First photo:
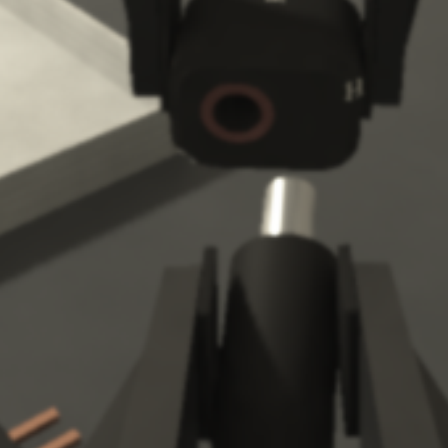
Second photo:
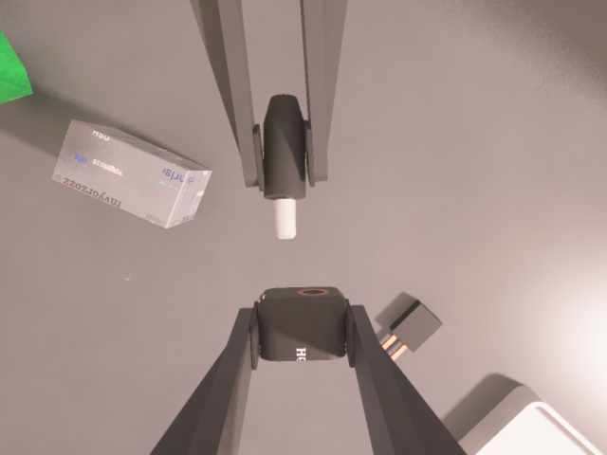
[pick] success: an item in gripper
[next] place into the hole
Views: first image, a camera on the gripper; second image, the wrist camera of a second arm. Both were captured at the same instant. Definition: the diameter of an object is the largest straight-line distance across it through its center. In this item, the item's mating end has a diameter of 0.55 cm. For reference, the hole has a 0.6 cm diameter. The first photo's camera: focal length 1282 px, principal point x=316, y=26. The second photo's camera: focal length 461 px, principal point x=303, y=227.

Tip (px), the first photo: x=291, y=189
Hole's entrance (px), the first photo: x=237, y=113
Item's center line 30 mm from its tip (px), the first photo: x=272, y=434
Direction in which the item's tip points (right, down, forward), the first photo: [0.04, -0.65, 0.76]
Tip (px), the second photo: x=285, y=238
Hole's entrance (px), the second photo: x=313, y=292
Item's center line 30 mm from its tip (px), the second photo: x=284, y=127
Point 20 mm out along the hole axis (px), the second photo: x=311, y=218
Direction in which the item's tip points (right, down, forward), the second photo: [0.01, 1.00, -0.08]
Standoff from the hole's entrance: 15 mm
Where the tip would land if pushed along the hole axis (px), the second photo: x=286, y=293
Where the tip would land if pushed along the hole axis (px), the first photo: x=297, y=107

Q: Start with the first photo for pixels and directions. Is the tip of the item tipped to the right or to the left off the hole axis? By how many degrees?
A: 0 degrees

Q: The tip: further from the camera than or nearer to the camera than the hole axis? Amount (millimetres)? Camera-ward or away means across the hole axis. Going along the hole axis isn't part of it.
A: Nearer, 2 mm

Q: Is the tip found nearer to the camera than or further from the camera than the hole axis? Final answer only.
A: Nearer

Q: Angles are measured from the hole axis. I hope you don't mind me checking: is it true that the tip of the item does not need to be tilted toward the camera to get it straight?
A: Yes

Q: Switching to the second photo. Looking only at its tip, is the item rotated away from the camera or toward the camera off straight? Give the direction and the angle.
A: Toward the camera, 7°

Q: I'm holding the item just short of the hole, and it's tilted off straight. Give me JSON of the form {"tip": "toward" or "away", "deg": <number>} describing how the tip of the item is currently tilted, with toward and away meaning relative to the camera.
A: {"tip": "toward", "deg": 7}
